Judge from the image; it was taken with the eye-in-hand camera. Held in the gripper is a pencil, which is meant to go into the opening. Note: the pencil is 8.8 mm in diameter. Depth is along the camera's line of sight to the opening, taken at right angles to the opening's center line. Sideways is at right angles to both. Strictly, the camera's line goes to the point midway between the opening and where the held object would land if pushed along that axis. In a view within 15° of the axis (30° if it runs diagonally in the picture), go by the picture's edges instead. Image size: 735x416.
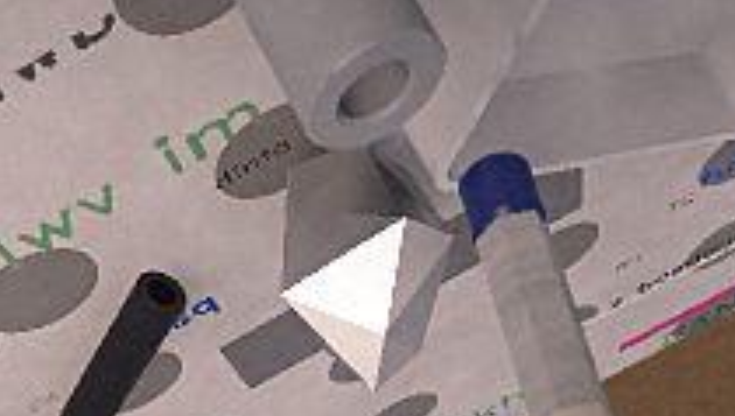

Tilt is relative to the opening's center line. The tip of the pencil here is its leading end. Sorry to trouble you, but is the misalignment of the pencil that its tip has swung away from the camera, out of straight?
Yes

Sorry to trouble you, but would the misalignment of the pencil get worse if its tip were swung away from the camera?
Yes

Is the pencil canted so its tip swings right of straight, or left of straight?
Right

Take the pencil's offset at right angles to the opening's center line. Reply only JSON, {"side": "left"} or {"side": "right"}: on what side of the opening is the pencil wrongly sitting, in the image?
{"side": "right"}

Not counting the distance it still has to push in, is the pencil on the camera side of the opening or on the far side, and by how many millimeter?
On the far side, 7.1 mm.
